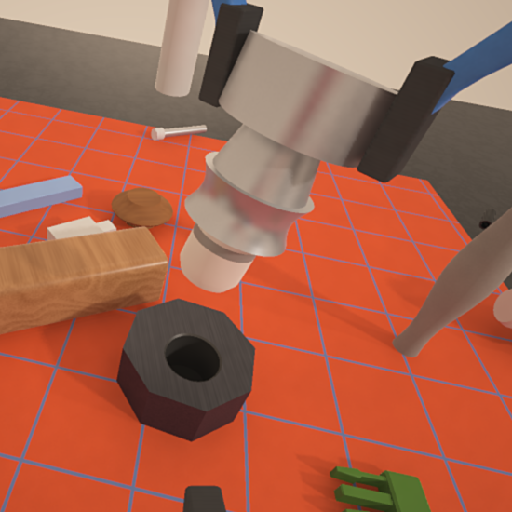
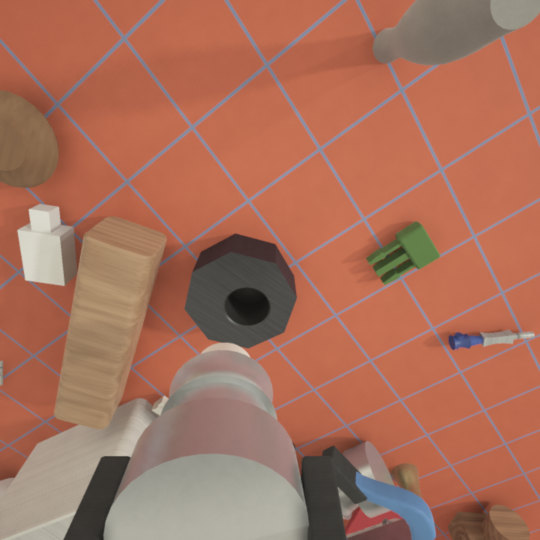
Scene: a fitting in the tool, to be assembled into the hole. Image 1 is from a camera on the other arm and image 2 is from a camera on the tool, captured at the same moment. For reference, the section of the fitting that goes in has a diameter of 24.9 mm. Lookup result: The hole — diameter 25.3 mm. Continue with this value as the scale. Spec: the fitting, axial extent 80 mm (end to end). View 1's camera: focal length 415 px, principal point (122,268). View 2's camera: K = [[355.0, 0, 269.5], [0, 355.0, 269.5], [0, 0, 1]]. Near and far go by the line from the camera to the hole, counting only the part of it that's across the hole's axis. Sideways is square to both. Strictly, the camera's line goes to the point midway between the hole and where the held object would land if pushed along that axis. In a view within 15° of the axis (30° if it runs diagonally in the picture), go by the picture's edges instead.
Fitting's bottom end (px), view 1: (205,274)
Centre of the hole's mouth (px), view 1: (192,356)
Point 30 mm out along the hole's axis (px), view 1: (209,312)
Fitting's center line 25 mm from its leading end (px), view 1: (235,222)
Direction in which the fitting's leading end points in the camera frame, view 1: [-0.32, 0.76, 0.56]
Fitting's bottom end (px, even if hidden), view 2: (224,363)
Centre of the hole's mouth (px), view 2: (247,308)
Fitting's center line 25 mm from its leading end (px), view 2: (221,396)
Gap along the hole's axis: 45.7 mm
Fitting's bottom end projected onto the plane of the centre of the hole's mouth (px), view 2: (233,308)
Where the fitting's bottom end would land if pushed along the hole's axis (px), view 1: (180,346)
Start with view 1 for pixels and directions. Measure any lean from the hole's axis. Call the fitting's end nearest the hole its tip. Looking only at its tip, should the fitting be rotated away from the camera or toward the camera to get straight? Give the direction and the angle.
Away from the camera, 9°
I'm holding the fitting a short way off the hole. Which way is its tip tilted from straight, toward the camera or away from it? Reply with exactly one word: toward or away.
toward
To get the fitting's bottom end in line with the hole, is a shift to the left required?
No
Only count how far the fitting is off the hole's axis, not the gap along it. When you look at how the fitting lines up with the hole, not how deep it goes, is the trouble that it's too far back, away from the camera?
Yes
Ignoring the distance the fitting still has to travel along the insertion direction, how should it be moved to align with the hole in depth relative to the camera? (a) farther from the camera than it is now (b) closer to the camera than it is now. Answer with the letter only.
b
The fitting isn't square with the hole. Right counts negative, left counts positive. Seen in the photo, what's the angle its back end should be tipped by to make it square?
9°
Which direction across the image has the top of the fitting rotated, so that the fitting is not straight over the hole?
Right
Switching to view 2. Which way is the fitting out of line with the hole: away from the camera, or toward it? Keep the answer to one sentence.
It is out of line away from the camera.
